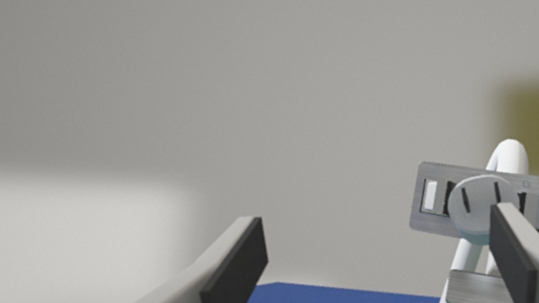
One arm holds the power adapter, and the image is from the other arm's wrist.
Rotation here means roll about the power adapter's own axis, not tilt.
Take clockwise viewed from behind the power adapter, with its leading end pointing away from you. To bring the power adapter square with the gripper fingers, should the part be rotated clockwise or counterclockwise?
counterclockwise
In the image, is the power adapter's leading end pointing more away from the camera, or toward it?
toward
